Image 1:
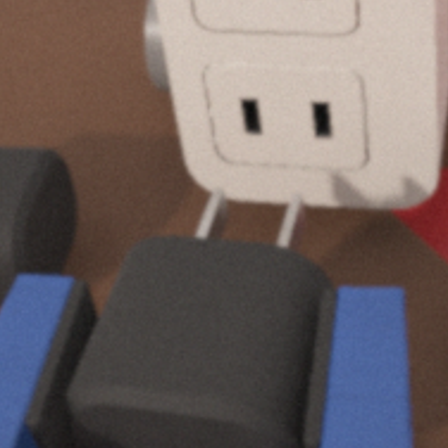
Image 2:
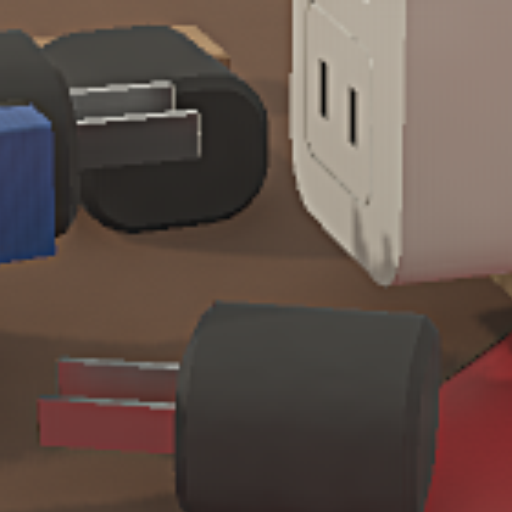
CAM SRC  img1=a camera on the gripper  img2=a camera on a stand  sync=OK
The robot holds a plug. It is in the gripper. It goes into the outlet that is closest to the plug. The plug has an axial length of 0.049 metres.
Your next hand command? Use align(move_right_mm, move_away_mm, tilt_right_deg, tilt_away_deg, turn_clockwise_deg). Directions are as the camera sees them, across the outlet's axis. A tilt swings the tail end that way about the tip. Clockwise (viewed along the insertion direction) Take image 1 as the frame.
align(-0.4, -0.1, 0, 0, 0)
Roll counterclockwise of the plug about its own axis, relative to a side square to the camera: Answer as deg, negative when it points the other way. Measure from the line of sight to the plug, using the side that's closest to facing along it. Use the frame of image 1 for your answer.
20
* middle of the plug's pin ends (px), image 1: (261, 203)
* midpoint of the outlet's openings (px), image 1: (286, 118)
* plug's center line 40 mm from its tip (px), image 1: (196, 401)
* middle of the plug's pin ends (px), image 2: (186, 119)
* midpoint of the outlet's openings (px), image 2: (337, 103)
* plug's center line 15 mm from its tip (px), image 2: (80, 128)
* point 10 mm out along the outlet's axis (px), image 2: (269, 109)
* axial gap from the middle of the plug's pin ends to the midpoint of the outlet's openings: 22.2 mm
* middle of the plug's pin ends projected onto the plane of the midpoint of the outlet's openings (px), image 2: (338, 105)
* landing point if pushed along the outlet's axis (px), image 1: (288, 119)
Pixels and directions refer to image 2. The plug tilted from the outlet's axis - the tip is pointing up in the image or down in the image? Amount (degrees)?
0 degrees
